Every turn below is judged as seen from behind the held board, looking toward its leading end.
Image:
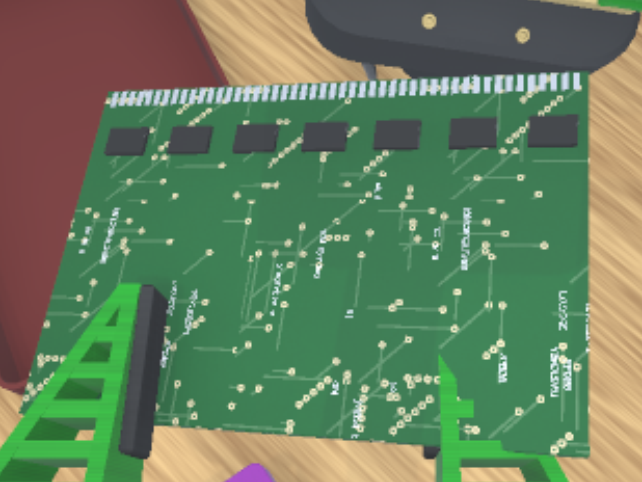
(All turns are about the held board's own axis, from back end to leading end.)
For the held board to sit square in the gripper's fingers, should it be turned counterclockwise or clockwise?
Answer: Clockwise
